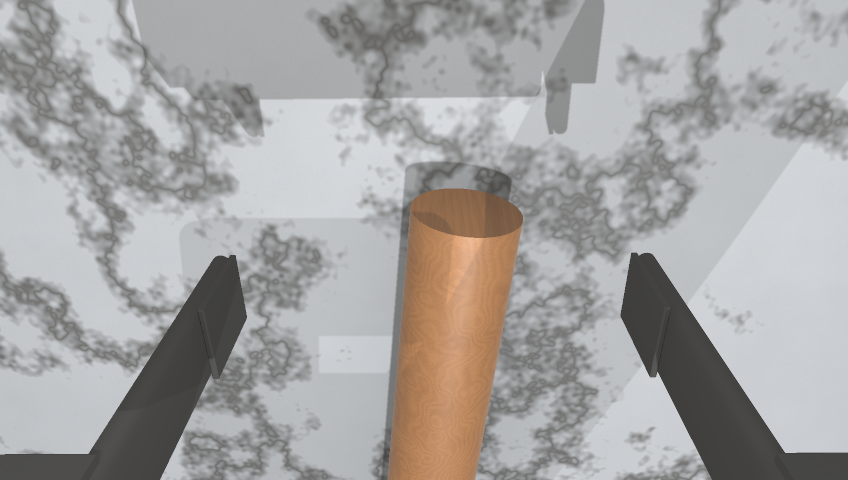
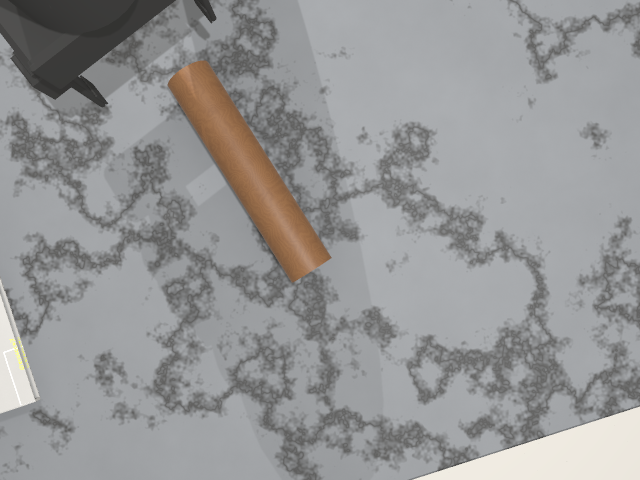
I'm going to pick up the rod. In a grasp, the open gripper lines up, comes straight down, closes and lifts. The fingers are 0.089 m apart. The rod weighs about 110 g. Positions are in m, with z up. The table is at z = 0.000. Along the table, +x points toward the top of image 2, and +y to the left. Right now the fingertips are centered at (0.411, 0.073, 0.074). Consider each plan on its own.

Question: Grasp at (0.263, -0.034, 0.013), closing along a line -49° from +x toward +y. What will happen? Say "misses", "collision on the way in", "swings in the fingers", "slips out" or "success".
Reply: success

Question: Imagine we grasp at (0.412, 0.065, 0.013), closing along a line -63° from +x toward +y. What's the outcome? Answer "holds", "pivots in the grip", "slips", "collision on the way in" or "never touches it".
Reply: holds

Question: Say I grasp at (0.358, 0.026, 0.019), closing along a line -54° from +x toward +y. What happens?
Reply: It's held firmly, and lifts cleanly.

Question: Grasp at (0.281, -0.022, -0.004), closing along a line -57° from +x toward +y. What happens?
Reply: A finger hits the table on the way in.

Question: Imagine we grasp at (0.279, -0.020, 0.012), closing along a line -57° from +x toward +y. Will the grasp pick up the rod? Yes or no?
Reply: Yes

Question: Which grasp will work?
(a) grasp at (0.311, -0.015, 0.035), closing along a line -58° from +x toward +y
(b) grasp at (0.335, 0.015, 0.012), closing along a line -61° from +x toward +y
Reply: (b)

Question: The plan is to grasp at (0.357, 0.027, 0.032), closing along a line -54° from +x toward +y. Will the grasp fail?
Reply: Yes

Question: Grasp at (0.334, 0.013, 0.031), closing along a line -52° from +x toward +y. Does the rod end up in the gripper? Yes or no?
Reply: No

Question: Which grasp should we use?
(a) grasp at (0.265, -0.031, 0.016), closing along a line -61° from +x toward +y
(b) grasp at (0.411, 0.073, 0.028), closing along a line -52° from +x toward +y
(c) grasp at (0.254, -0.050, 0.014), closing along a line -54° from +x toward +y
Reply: (a)

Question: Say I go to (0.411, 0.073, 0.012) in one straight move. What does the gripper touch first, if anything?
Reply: Nothing

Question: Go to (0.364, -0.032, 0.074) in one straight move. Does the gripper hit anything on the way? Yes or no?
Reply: No
